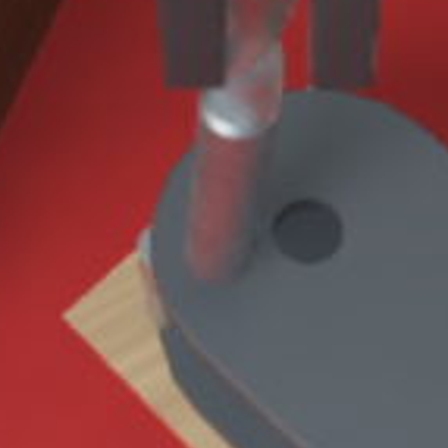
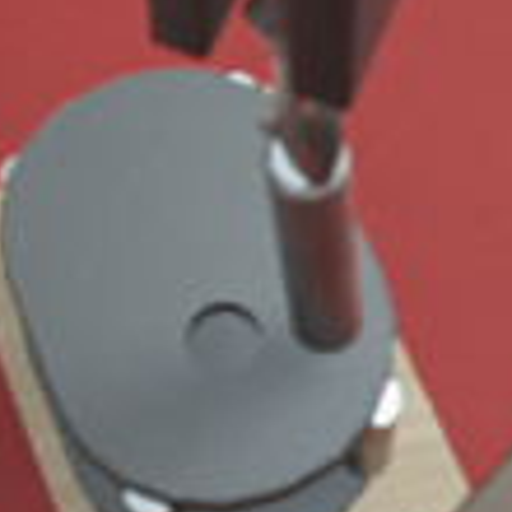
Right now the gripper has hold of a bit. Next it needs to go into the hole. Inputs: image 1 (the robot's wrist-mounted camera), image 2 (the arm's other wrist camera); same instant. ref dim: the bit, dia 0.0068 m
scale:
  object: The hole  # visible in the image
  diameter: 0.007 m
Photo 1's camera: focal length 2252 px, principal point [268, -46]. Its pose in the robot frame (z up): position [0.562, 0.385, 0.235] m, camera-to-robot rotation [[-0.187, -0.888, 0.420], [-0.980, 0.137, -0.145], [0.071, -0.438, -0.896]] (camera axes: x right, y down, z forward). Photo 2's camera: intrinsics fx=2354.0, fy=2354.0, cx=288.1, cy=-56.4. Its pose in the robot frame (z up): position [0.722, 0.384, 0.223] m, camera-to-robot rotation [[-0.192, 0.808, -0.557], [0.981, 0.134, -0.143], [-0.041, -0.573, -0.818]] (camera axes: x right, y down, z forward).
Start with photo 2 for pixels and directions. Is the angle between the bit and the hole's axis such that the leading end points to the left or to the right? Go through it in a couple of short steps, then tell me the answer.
Leading end at [327, 322]
50 mm back along its center line: [293, 62]
If it were straight, that would be at [335, 78]
The difference has a component of 42.0 px to the left
At about 13.63 px/mm, that's 42.0 / 13.63 = 3.1 mm
Its tail end leans asin(3.1 / 50) = 4° that way, so its leading end points to the right
So: Right
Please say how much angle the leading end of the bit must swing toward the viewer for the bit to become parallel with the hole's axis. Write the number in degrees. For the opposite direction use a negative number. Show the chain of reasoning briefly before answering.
If it were straight, the bit would be seen about 21° from end-on
It's seen about 22° from end-on
Its tail end leans 22 - 21 = 1° away from the viewer, so its leading end points toward the viewer
So: -1
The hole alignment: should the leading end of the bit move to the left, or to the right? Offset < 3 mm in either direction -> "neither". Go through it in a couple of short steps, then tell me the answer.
Leading end at [327, 322], hole at [224, 338]
Gap along the axis ≈ 3.2 mm
Pushed straight in, it lands at [326, 334]
Its miss has a component of 102.9 px to the right
Scale that way ≈ 10.78 px/mm
Offset = 102.9 / 10.78 = 9.5 mm
So: Left
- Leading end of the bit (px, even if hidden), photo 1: [219, 255]
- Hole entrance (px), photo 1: [308, 231]
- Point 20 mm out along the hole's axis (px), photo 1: [311, 144]
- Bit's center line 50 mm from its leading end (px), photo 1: [251, 9]
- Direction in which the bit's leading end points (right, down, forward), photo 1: [-0.07, 0.50, 0.86]
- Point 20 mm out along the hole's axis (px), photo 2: [218, 256]
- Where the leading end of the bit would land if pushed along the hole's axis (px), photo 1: [220, 268]
